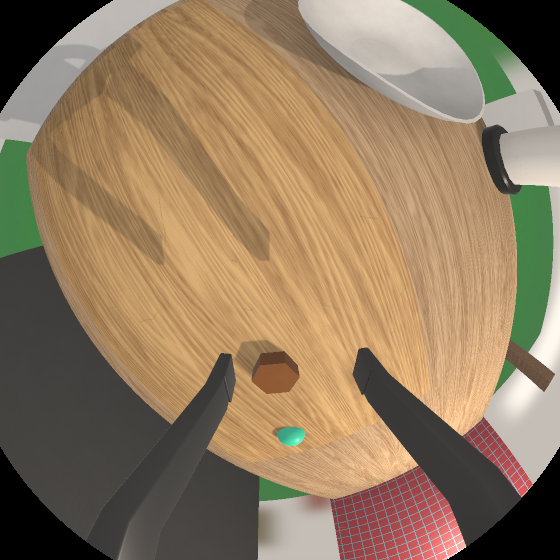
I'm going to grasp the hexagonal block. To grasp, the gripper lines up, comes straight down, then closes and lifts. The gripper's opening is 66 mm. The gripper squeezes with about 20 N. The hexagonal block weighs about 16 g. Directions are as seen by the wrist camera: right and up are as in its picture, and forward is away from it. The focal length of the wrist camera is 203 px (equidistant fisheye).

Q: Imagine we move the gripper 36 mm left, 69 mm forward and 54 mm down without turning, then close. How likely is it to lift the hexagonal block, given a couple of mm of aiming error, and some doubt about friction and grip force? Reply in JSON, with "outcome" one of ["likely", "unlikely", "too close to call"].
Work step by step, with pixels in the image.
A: Open fingertips: [216, 386] and [286, 387]
Their height above the table: 8 mm
Way in: a finger hits the hexagonal block at [287, 392].
Answer: {"outcome": "unlikely"}

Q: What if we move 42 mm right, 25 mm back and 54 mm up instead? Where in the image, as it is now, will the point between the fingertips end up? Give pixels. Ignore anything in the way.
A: [399, 261]

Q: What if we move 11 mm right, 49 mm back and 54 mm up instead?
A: [353, 249]

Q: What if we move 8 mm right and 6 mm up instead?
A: [312, 356]
